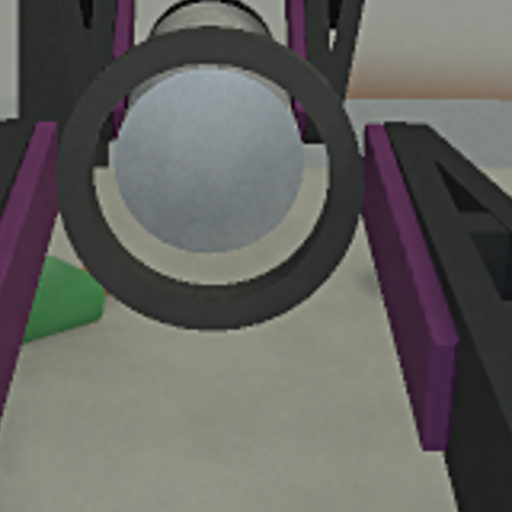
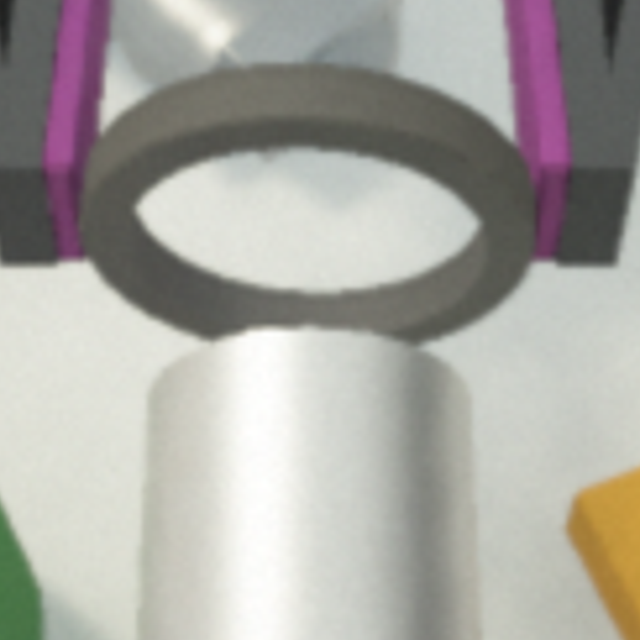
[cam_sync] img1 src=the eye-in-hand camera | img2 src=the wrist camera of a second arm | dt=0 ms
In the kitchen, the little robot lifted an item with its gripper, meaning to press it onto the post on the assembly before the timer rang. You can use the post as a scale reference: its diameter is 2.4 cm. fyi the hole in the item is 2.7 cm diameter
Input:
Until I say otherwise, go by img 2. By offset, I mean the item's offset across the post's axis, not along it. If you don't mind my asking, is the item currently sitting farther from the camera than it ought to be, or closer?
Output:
closer
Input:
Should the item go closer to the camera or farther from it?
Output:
Farther
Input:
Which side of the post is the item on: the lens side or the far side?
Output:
the lens side
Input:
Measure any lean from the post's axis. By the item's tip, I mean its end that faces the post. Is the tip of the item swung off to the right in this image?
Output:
No.
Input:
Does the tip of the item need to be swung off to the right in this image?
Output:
Yes.
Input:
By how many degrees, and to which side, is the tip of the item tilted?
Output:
2.4° to the left
